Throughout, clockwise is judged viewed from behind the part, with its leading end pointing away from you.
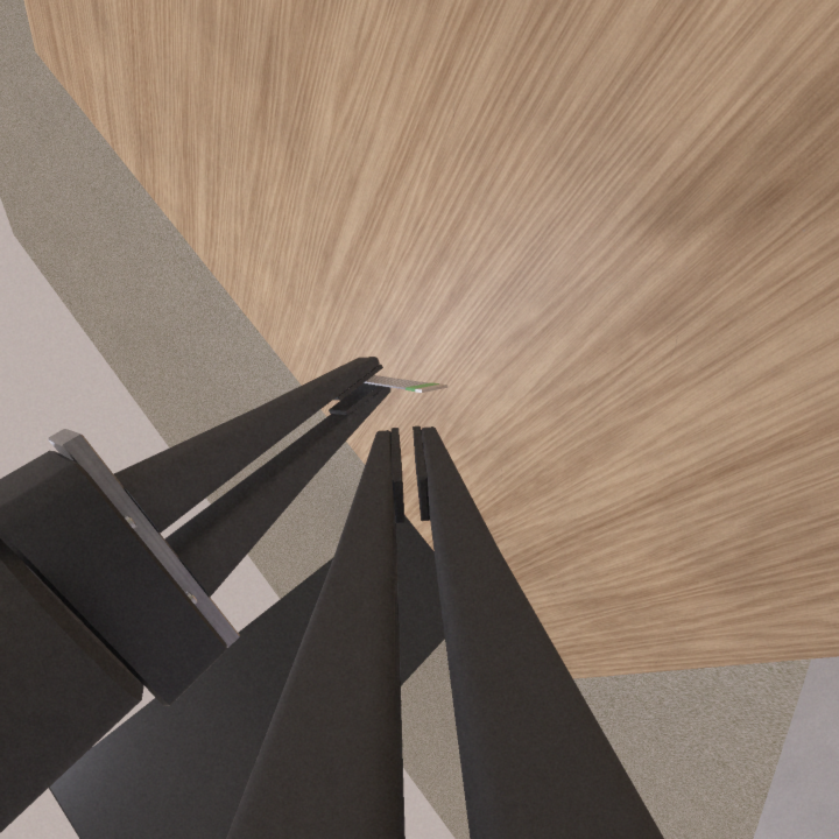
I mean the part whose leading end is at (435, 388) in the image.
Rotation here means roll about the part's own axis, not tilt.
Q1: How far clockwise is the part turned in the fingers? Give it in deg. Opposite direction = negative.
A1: -22.8
